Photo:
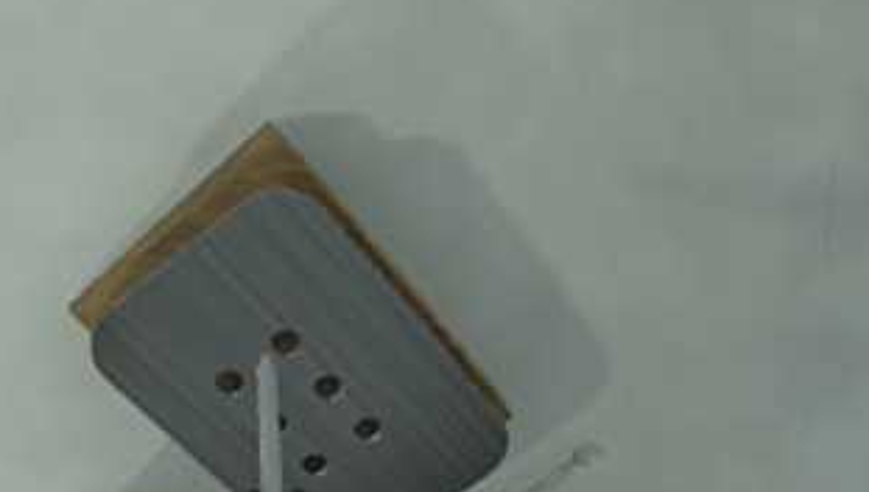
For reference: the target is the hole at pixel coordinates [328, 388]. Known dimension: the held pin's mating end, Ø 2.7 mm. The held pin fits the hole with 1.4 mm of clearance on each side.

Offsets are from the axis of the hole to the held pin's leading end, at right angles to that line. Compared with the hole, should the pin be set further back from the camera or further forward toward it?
Further back

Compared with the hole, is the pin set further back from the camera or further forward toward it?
Further forward

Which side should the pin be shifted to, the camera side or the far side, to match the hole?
The far side, 38.0 mm.

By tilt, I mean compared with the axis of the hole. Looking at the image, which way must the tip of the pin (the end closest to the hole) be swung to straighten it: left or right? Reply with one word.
left

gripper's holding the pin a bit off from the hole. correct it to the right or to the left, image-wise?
to the right

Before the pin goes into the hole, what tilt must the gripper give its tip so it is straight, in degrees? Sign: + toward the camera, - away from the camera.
-4°
